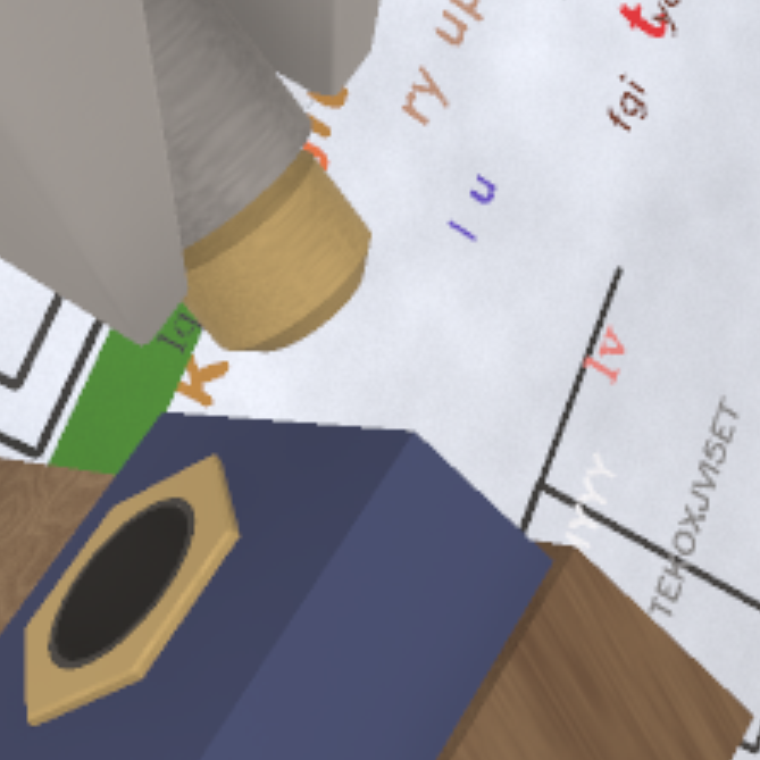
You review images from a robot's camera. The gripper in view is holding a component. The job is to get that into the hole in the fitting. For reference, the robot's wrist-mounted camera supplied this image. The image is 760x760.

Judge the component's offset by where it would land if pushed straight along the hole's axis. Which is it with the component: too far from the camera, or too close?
Too close to the camera, 9 mm.
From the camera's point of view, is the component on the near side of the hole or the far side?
The near side.
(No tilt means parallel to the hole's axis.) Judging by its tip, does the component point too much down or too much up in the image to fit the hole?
down
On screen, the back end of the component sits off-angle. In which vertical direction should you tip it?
Down
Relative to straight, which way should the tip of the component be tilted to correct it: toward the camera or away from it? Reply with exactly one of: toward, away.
away
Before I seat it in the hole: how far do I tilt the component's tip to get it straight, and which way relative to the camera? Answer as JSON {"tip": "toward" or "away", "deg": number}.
{"tip": "away", "deg": 2}
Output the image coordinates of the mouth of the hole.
(121, 581)
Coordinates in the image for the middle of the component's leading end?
(309, 306)
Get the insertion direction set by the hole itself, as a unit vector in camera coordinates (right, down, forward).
[0.65, 0.65, 0.39]
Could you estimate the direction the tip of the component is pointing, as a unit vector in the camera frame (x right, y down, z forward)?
[0.56, 0.76, 0.33]
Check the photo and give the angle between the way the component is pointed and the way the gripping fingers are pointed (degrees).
53
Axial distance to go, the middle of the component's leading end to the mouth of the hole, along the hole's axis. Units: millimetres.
8 mm
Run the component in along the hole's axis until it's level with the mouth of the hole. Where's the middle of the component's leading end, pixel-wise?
(366, 360)
